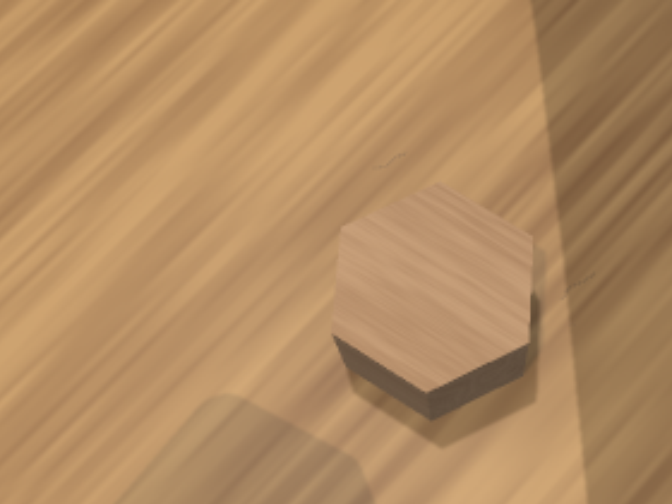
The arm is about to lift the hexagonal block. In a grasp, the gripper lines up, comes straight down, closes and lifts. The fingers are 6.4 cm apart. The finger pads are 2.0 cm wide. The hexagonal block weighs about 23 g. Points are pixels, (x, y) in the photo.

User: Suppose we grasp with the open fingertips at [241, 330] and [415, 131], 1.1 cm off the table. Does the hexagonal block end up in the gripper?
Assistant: No
